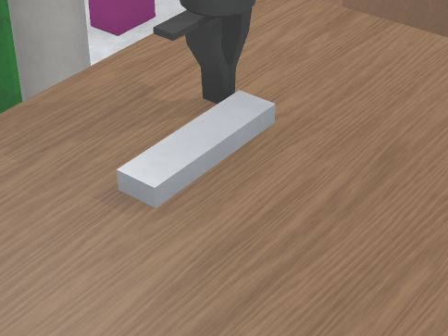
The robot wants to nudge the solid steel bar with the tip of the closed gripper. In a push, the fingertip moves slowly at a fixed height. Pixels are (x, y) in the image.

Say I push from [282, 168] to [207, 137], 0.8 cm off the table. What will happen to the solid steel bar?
It slides, and turns counterclockwise by about 20° (seen from above).
